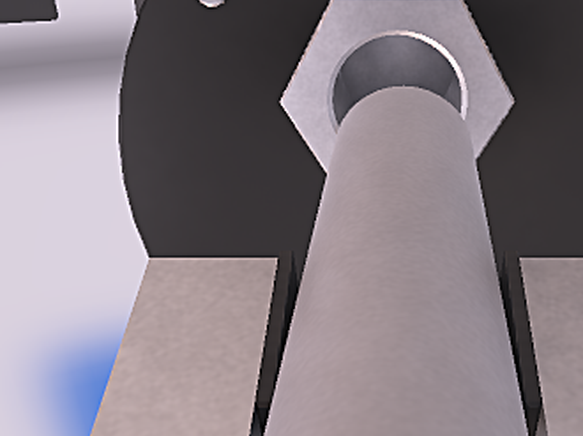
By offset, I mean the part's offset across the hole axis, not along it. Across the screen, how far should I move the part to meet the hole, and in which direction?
0.9 mm to the left

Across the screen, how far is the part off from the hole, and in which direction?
0.9 mm to the right

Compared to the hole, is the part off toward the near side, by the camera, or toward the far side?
Toward the far side, 3.6 mm.

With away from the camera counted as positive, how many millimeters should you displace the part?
-3.6 mm
